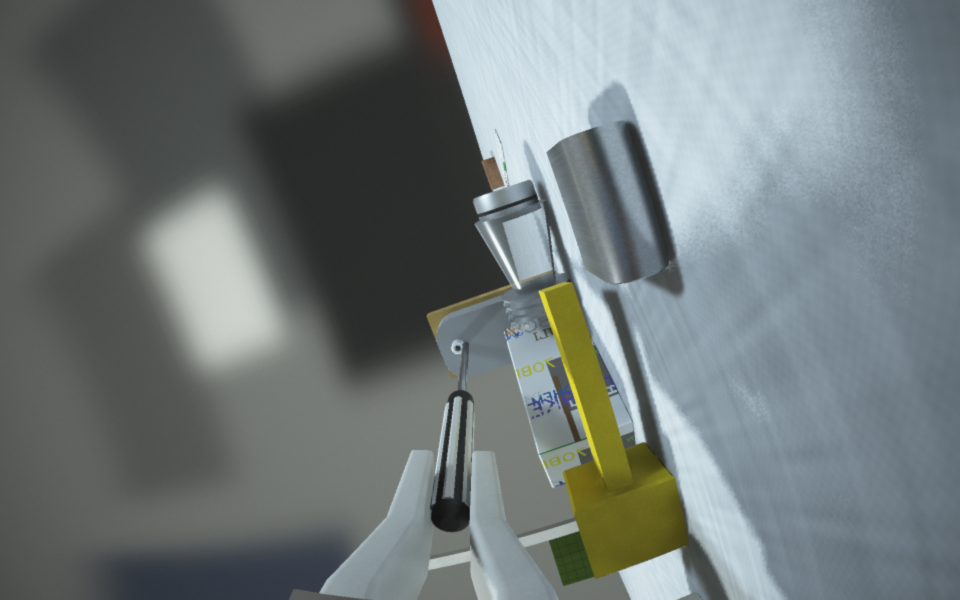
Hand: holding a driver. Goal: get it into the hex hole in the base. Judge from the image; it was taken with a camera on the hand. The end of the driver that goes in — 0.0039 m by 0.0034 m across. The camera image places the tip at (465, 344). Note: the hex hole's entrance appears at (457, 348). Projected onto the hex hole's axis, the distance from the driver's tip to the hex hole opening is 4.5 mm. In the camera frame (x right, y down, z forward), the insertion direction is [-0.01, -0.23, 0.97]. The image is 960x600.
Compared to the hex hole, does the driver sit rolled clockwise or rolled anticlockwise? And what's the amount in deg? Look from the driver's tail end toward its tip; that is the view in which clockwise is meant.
Can't tell exactly from this view: somewhere between 39.0° clockwise and 3.0° clockwise. I'd look again from closer, or from another side.
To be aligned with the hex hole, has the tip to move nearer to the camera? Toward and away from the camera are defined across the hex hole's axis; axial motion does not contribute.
No
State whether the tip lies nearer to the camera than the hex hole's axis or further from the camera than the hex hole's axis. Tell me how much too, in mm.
Nearer, 4 mm
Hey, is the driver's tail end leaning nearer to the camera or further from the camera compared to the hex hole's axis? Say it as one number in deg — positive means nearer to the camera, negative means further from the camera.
-0.9
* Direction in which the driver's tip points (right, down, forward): [0.00, -0.24, 0.97]
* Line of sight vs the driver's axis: 19.5°
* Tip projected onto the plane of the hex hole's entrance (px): (466, 342)
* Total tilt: 0.9°
